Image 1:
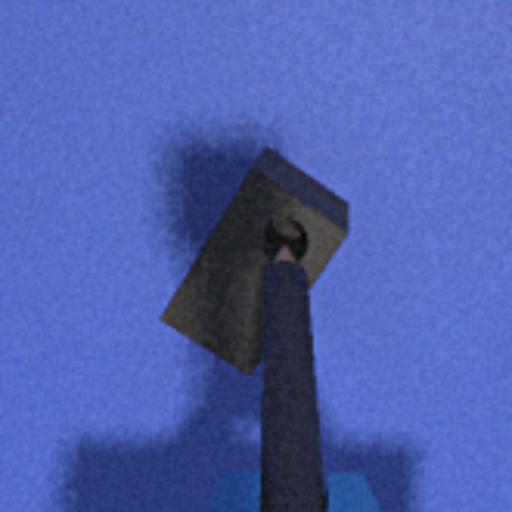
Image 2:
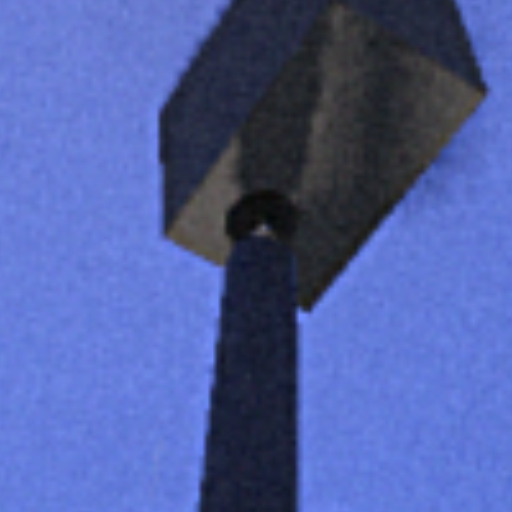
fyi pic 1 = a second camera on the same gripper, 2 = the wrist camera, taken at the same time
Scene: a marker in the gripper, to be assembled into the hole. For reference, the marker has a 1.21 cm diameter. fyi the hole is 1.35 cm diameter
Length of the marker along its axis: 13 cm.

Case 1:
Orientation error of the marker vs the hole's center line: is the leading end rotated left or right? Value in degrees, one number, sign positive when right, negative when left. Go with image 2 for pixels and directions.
+3
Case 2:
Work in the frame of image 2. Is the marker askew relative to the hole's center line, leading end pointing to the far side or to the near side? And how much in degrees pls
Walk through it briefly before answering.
If it were straight, the marker would be seen about 33° from end-on
It's seen about 20° from end-on
Its back end leans 33 - 20 = 13° to the near side, so its leading end points to the far side
=> 13° to the far side
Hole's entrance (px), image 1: (284, 242)
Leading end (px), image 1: (284, 247)
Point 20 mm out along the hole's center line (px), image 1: (279, 259)
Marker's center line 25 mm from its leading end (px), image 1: (285, 290)
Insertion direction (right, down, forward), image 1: [0.08, -0.45, 0.89]
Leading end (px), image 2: (263, 228)
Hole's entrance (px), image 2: (262, 223)
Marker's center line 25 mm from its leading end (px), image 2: (260, 281)
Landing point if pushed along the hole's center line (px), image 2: (262, 219)
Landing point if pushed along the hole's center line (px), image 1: (284, 245)
